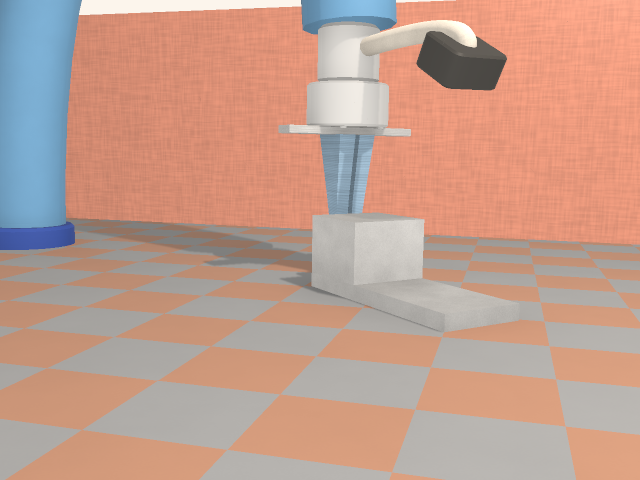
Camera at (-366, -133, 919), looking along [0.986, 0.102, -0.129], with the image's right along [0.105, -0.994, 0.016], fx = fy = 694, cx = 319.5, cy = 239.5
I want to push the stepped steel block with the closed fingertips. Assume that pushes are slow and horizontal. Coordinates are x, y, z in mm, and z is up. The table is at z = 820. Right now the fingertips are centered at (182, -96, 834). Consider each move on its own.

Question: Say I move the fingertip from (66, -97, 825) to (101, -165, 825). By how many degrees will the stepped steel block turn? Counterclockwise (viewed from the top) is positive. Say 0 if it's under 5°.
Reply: 47

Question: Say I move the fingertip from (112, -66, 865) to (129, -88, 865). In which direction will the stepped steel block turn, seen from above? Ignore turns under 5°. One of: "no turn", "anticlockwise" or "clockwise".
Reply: clockwise

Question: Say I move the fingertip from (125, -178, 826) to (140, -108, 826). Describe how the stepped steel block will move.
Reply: It slides, and turns counterclockwise by about 25° (seen from above).
